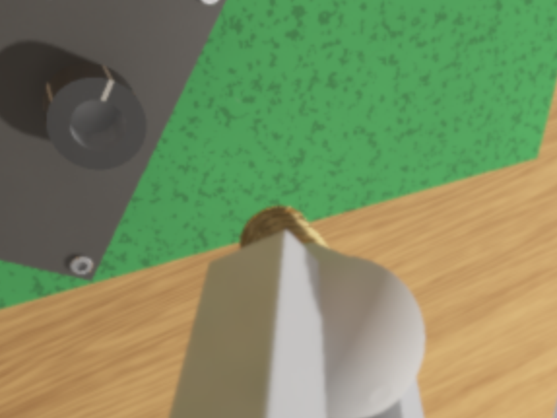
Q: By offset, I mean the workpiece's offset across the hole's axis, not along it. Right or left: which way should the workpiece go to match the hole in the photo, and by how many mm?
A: Left, 19.3 mm

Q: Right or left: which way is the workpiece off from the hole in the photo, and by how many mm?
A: Right, 19.3 mm

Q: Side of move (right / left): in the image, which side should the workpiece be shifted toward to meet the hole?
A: Left
